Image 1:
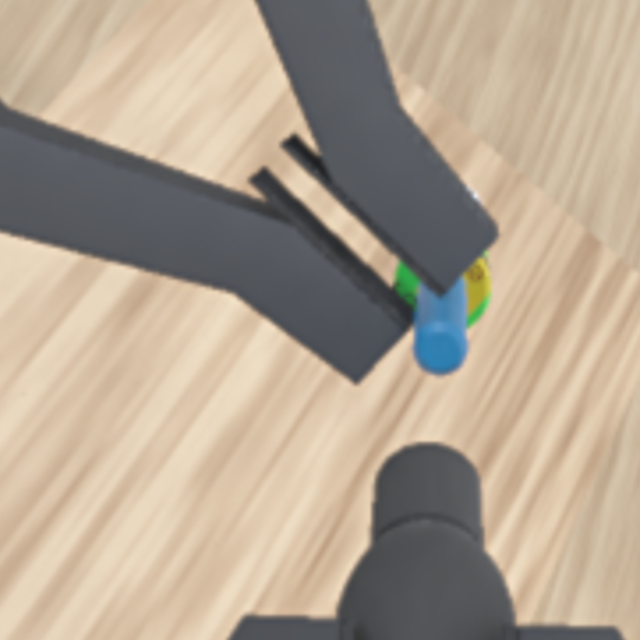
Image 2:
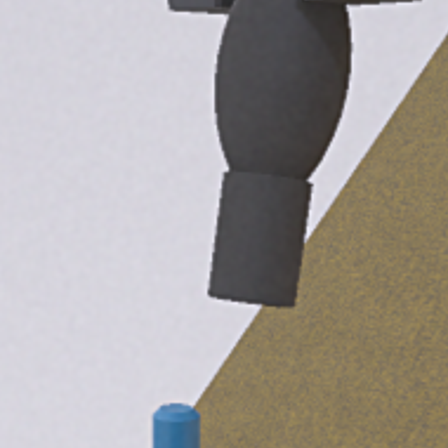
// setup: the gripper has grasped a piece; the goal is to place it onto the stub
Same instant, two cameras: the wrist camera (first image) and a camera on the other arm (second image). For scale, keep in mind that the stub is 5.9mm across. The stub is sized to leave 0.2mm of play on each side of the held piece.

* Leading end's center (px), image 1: [427, 489]
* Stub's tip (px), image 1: [440, 350]
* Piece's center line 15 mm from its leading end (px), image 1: [426, 564]
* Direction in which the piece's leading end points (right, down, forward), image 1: [0.01, -0.51, 0.86]
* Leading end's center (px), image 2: [251, 302]
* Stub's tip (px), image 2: [176, 407]
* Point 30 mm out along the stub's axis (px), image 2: [177, 148]
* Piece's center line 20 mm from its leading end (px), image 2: [274, 134]
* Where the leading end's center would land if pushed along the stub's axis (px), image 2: [248, 393]
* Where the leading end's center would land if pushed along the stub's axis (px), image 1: [429, 456]
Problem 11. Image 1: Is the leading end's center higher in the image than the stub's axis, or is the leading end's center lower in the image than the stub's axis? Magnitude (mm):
12 mm lower
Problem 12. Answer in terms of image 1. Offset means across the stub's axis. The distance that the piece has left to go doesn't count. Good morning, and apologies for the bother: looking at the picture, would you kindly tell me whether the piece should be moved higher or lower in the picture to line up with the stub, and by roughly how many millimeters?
Higher, by 12 mm
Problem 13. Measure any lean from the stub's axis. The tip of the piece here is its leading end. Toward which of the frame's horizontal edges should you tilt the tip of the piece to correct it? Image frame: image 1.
Toward the bottom edge
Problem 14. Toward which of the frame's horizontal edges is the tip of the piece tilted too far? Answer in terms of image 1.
Toward the top edge
